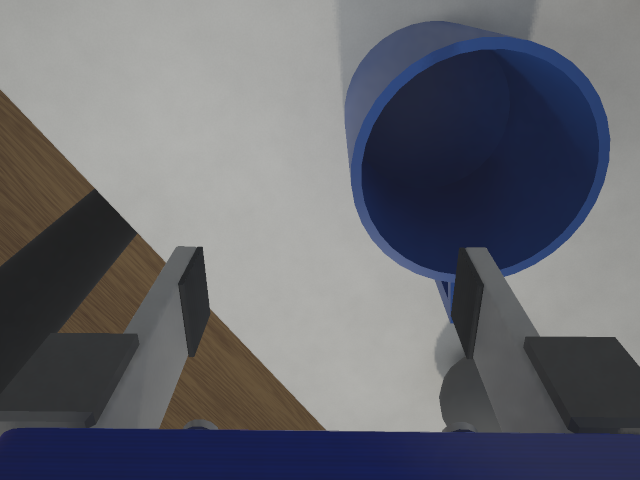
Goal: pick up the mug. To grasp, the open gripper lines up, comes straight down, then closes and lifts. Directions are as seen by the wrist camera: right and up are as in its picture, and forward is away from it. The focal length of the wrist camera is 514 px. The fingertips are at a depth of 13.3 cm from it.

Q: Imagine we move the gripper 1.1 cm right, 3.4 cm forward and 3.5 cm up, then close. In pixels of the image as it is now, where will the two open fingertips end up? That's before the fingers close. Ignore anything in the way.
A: (262, 164) and (460, 165)

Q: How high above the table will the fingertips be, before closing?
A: 10.1 cm

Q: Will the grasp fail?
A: Yes.

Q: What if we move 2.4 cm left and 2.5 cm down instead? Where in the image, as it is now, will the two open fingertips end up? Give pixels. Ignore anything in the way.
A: (116, 377) and (362, 379)
